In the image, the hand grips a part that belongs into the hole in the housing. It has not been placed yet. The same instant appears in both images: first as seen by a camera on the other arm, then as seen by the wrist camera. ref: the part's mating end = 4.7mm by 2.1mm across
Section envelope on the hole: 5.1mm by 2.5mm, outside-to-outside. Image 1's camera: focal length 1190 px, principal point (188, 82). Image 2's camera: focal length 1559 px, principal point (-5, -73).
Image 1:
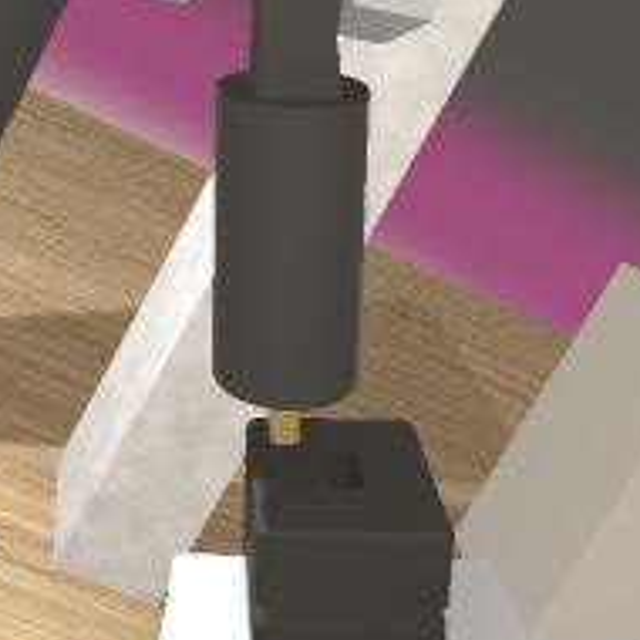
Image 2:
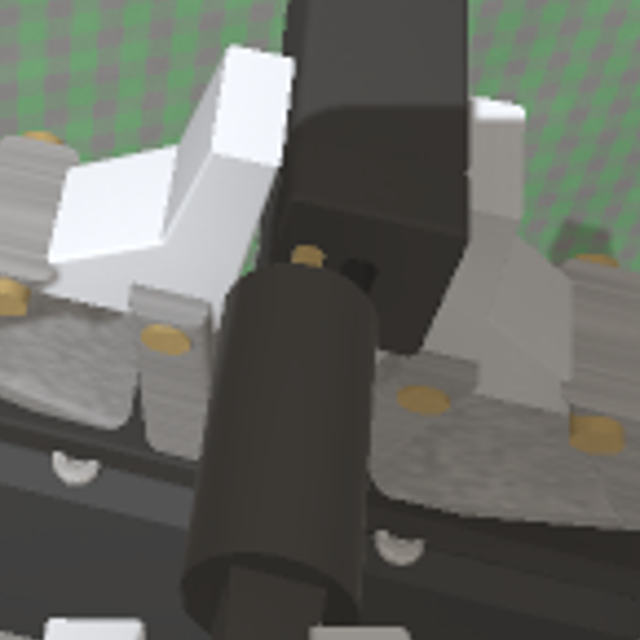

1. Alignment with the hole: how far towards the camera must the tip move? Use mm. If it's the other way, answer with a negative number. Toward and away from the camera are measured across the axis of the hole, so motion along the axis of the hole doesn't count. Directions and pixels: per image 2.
-3.3
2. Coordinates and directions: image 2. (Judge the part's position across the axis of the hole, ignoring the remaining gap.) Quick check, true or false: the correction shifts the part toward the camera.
False
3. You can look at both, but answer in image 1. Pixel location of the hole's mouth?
(342, 470)
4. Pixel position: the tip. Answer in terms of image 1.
(282, 428)
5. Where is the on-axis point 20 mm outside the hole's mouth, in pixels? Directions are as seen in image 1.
(357, 206)
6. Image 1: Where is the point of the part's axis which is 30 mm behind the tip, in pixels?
(293, 28)
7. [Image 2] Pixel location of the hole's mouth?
(355, 281)
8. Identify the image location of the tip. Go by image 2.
(304, 265)
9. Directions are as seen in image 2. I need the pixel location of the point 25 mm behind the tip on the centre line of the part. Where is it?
(269, 591)
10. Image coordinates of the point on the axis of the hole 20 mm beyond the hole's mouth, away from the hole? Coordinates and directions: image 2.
(340, 530)
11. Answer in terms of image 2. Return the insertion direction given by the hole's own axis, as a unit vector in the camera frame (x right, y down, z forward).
[0.22, -0.63, 0.75]
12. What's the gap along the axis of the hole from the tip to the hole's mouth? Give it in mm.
1.7 mm
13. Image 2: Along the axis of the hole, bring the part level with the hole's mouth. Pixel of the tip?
(306, 247)
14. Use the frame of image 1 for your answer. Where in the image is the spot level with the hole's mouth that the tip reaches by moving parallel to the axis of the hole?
(282, 449)
